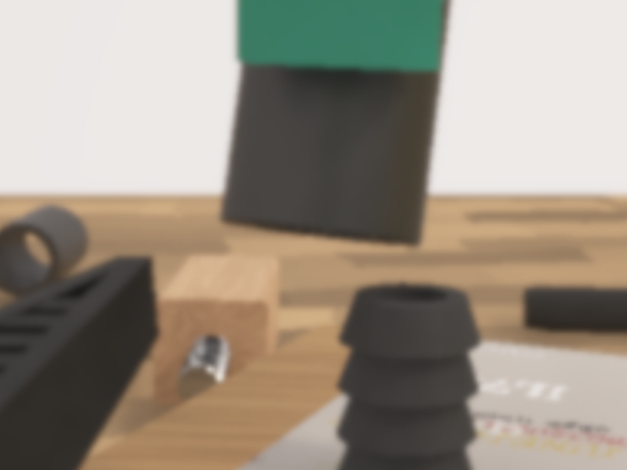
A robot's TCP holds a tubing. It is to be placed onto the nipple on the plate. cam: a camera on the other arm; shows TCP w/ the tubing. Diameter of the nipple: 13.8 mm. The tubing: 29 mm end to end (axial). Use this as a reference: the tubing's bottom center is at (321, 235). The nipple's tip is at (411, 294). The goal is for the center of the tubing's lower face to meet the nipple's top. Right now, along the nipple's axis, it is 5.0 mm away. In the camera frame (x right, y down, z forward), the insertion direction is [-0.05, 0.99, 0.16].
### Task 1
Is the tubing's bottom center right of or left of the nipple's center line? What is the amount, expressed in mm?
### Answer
Left, 8.7 mm
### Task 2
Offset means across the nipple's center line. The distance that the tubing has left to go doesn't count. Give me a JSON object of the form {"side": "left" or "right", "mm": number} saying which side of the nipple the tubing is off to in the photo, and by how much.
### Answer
{"side": "left", "mm": 8.7}
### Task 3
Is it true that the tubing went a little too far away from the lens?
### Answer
Yes
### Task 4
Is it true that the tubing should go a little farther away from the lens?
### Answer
No
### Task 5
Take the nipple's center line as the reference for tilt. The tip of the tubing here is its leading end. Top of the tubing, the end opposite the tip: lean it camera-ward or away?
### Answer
Camera-ward
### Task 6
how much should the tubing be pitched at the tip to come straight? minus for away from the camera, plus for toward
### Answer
-13°
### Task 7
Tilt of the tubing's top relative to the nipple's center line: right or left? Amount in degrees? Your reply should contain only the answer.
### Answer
Right, 5 degrees
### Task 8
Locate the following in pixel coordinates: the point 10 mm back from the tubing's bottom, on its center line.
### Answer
(334, 132)
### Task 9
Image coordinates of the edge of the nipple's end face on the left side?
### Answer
(355, 293)
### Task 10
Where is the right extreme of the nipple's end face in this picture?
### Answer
(468, 295)
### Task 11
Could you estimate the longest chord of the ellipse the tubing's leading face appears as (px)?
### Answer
204 px
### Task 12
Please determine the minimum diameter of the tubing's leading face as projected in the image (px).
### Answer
7 px
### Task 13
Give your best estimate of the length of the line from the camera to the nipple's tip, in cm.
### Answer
13.5 cm
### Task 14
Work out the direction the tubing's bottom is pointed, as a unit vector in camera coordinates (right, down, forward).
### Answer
[-0.12, 0.99, -0.07]
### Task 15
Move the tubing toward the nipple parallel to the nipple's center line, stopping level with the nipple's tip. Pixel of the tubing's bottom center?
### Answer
(319, 285)
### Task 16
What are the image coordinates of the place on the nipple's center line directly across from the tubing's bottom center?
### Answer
(413, 243)
